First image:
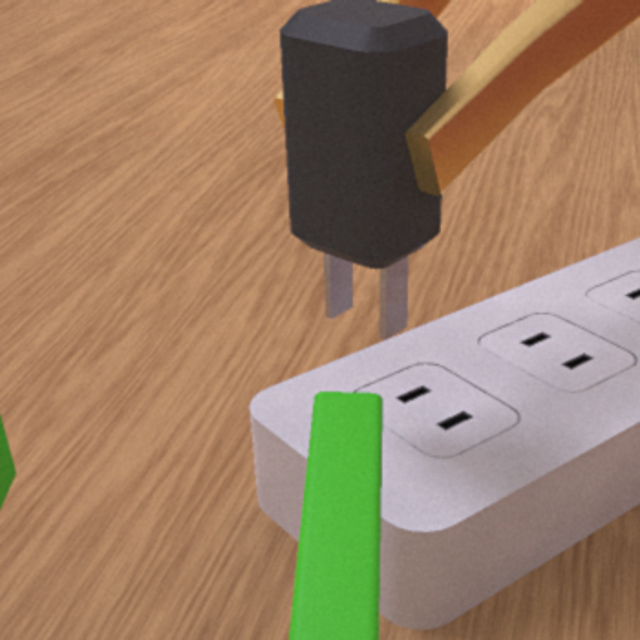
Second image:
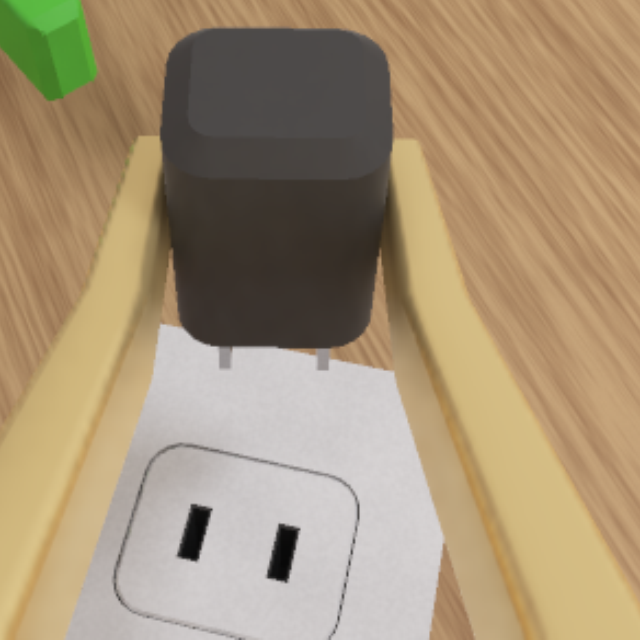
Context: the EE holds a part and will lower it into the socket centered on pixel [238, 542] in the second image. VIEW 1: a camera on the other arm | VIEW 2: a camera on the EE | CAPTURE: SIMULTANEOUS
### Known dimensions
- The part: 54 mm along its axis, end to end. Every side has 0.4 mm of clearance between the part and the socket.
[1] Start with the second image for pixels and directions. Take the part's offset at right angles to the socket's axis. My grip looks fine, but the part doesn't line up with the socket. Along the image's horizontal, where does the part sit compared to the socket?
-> To the right of it.
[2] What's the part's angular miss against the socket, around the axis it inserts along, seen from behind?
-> 12 degrees counterclockwise
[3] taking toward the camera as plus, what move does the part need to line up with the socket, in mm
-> +16.2 mm
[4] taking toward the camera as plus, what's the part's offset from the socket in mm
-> -16.2 mm
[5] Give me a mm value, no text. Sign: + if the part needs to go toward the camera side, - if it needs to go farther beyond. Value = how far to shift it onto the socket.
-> 16.2
